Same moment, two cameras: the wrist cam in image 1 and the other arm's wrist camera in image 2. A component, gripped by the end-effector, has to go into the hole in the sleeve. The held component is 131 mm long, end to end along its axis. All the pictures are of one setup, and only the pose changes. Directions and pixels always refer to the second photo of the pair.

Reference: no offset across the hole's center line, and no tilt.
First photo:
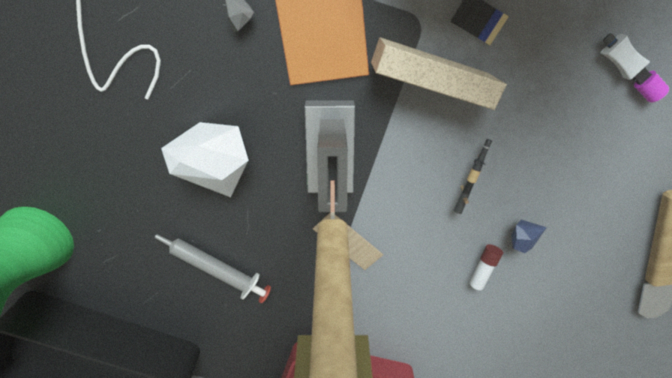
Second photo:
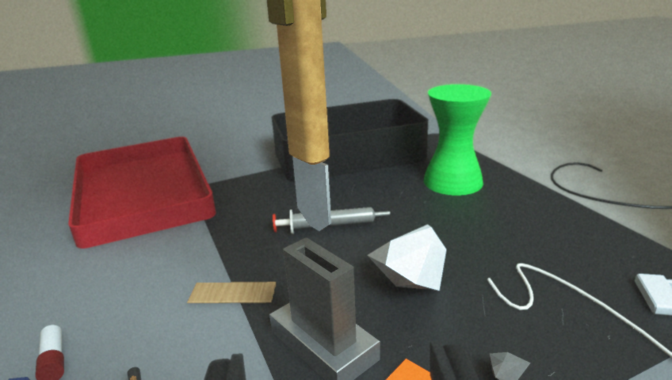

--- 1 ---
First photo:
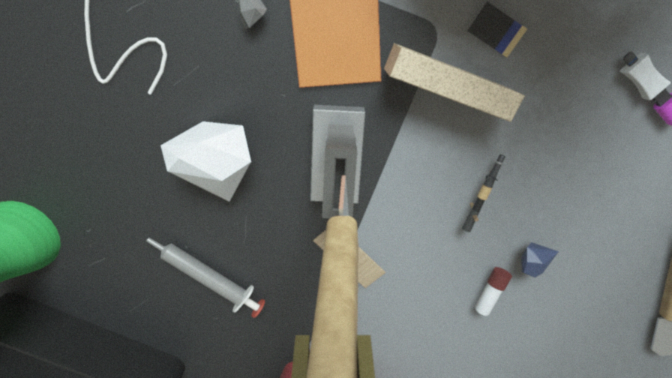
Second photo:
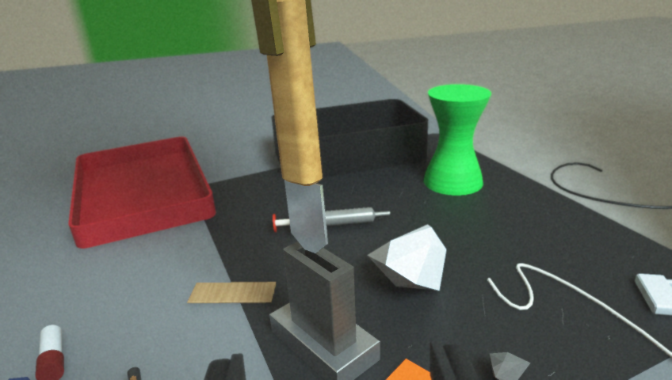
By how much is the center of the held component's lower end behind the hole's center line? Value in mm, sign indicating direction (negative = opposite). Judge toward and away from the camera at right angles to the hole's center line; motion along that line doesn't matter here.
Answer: -1.8

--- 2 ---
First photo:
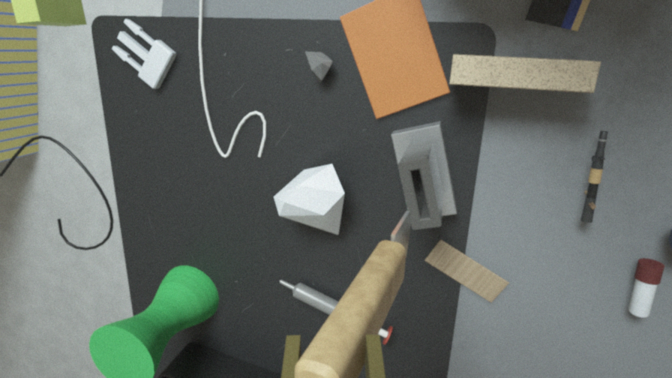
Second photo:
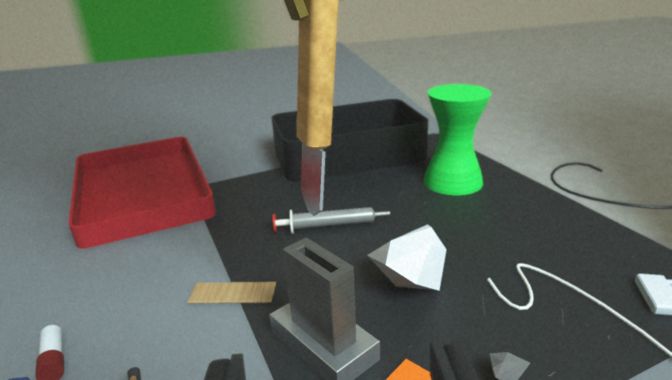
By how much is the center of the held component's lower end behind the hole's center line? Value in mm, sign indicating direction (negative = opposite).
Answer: +12.8

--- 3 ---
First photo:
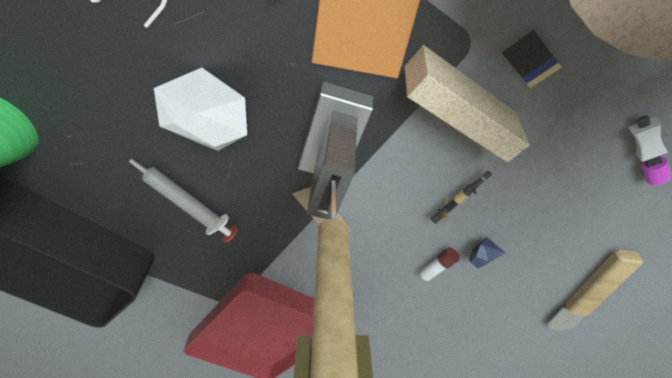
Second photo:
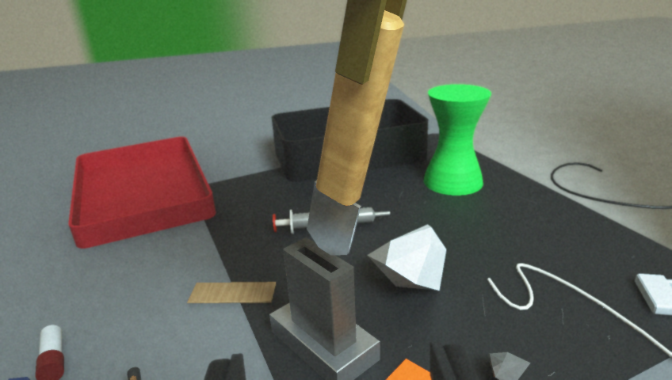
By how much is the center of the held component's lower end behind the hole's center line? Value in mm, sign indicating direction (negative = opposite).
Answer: -7.0

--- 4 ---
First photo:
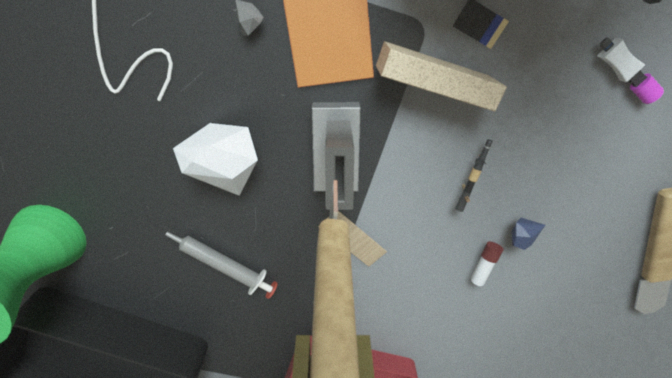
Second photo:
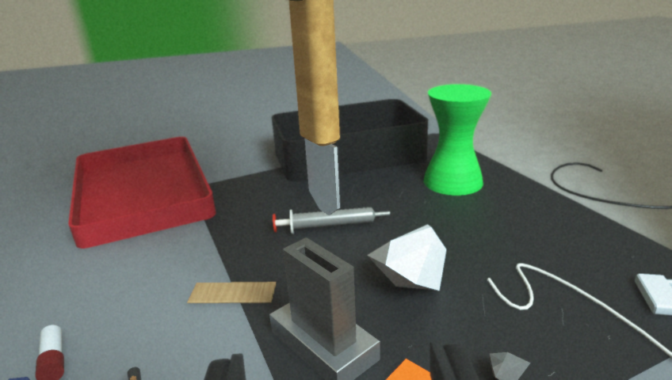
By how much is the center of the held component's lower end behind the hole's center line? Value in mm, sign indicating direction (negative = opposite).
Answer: -0.6

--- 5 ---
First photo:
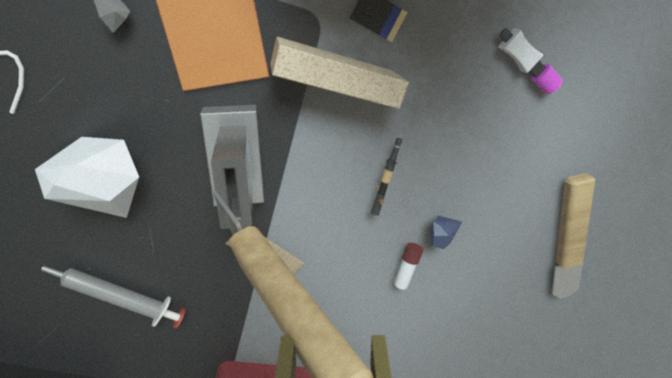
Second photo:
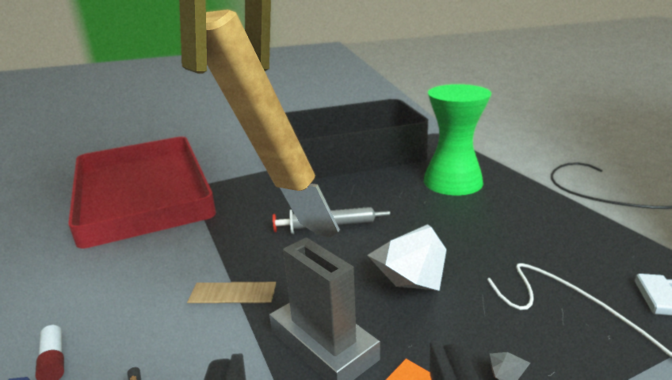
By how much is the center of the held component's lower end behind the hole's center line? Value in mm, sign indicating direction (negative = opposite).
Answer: +3.6
